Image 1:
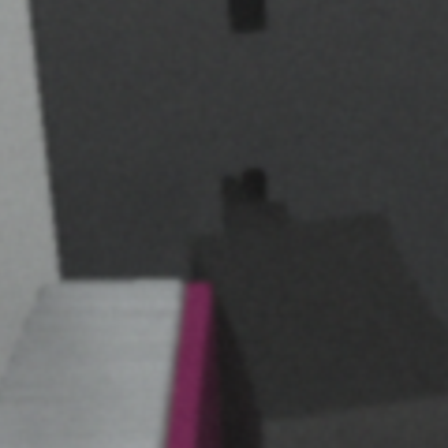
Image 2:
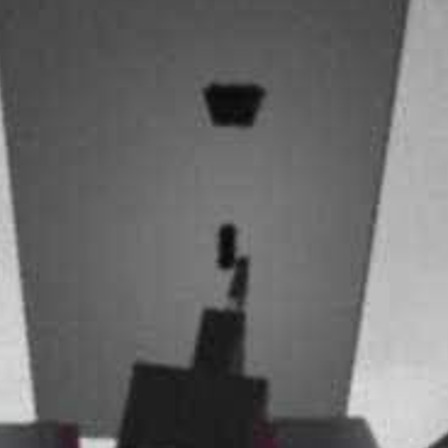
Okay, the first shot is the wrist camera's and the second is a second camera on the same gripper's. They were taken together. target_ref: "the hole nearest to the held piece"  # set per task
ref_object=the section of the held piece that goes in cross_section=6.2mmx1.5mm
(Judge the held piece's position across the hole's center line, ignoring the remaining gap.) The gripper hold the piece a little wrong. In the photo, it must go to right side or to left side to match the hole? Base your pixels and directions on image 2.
Left side
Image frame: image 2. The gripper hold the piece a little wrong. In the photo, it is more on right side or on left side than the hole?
Right side
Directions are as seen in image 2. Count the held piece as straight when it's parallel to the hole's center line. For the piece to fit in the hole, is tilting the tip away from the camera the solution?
Yes
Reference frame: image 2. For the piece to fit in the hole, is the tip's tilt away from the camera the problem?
No
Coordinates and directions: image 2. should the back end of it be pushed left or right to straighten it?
right
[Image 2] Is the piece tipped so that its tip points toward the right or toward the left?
Its tip points toward the right.
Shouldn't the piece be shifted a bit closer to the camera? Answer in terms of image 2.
Yes
